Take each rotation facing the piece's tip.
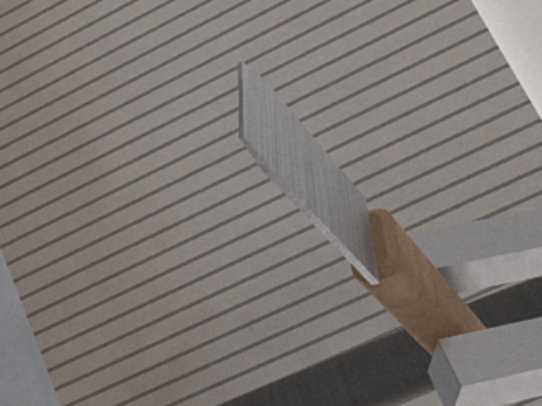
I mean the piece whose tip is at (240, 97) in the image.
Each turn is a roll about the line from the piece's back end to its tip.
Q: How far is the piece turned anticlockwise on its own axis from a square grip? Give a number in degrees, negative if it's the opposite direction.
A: -15.2
